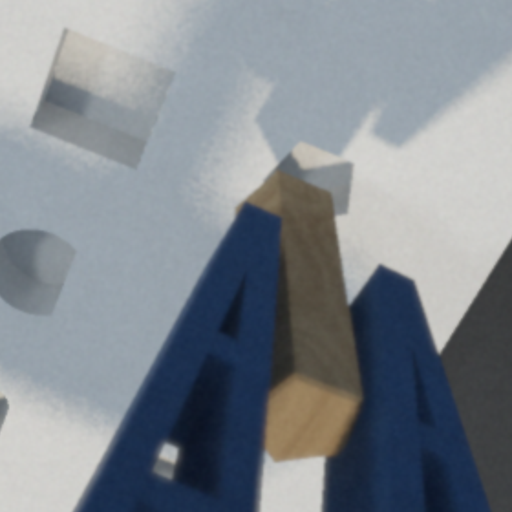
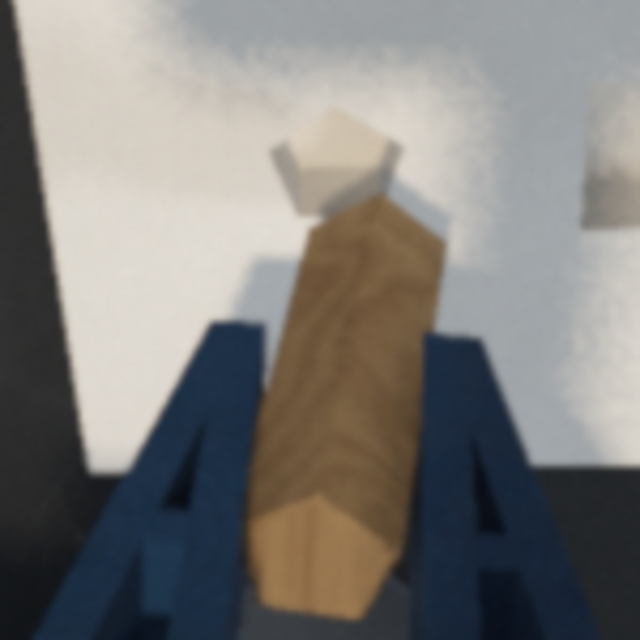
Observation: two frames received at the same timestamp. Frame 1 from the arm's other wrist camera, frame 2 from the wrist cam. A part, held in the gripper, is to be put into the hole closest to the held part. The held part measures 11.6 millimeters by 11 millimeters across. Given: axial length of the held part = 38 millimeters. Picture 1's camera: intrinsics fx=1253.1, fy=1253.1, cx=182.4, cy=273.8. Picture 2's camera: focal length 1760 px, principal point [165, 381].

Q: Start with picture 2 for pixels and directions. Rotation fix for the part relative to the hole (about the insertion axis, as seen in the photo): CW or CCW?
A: CCW
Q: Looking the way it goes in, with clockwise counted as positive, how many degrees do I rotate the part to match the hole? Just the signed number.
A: -5
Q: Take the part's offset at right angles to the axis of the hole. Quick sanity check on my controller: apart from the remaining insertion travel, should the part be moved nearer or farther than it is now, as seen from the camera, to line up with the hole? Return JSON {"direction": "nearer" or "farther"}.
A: {"direction": "nearer"}
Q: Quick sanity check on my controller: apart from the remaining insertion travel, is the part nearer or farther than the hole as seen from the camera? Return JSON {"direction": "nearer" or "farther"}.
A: {"direction": "farther"}
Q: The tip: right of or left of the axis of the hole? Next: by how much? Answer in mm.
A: 3.4 mm right
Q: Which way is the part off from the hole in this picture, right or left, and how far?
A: Right, 3.4 mm
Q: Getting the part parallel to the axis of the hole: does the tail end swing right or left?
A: Right
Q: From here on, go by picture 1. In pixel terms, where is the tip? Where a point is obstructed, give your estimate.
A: [285, 211]
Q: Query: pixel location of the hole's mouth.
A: [311, 185]
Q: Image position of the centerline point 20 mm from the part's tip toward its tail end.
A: [294, 310]
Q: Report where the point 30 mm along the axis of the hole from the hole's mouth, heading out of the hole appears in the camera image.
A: [299, 313]
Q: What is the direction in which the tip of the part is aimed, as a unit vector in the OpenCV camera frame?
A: [0.02, -0.58, 0.82]
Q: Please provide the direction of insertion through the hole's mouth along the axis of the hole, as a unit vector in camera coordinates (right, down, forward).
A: [0.13, -0.52, 0.84]
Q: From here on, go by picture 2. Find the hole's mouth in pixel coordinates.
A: [336, 168]
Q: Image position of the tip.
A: [376, 250]
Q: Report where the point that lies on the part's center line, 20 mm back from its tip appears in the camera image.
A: [346, 399]
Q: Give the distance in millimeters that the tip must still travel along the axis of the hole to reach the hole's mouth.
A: 11.4 mm
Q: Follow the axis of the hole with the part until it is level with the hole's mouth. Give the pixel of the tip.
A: [375, 177]
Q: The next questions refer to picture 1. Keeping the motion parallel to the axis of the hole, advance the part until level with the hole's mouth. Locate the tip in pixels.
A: [290, 168]
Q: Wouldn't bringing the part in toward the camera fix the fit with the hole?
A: No
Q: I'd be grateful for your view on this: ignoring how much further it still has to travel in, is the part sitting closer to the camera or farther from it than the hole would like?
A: closer
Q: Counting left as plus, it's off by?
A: 2.9 mm
